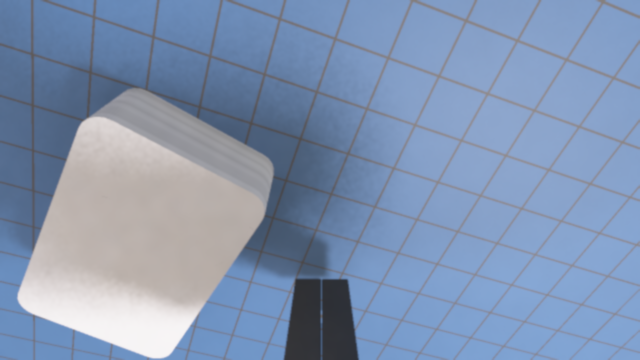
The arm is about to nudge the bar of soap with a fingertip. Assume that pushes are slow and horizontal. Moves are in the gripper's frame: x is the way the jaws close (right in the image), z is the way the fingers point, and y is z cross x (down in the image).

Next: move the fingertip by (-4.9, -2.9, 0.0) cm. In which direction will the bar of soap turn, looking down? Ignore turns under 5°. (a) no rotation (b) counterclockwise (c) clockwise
b
